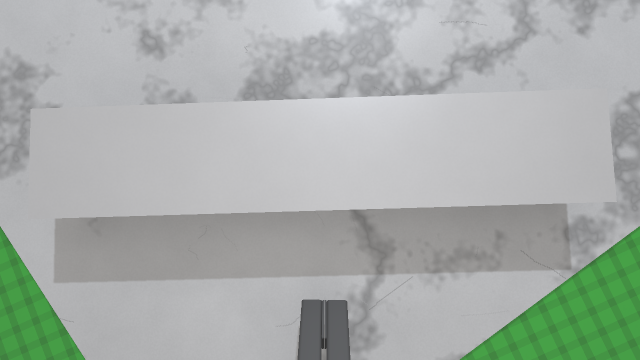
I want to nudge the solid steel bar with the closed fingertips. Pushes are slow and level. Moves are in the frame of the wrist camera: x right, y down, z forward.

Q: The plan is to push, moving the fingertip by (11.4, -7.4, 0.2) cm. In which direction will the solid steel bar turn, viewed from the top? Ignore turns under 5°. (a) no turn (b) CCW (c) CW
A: b
